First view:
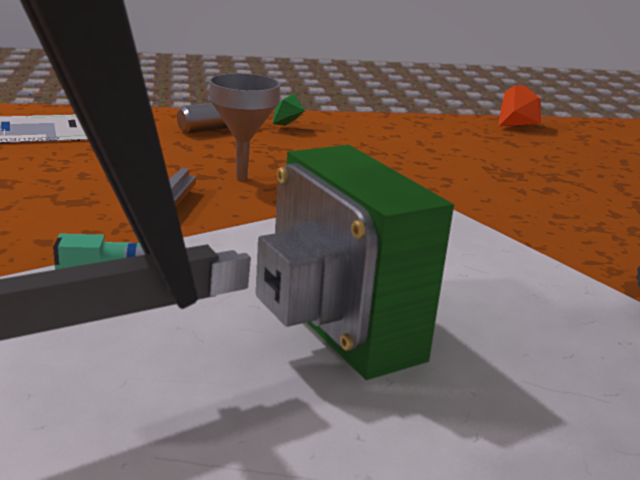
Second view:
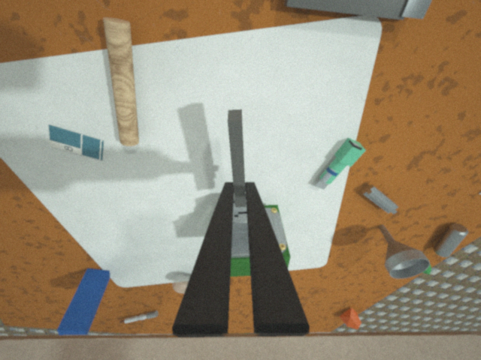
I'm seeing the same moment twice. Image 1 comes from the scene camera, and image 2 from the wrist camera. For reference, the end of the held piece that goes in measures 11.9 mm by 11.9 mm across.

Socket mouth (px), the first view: [272, 281]
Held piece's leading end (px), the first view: [241, 264]
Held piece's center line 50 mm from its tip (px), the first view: [92, 292]
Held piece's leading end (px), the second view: [241, 209]
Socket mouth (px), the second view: [240, 211]
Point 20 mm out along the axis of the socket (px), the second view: [240, 195]
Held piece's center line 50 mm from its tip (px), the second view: [237, 159]
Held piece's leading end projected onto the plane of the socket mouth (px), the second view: [241, 219]
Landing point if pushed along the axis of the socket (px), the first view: [273, 258]

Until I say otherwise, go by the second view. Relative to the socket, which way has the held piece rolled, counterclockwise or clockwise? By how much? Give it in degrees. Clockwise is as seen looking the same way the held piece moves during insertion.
Clockwise, 3°

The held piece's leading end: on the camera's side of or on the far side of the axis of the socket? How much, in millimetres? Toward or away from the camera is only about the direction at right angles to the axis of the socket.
Camera's side, 8.7 mm

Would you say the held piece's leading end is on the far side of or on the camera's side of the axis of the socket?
Camera's side

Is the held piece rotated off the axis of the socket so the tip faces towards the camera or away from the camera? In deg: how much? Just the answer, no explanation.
Away, 2°

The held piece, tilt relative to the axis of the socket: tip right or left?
Right

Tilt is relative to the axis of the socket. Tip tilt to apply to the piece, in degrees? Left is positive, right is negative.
+2°

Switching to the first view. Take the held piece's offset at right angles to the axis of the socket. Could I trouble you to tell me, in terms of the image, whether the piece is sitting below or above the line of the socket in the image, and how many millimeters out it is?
Above, 7.5 mm

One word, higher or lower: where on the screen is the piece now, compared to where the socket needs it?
higher

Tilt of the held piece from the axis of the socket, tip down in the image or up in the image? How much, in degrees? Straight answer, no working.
0°
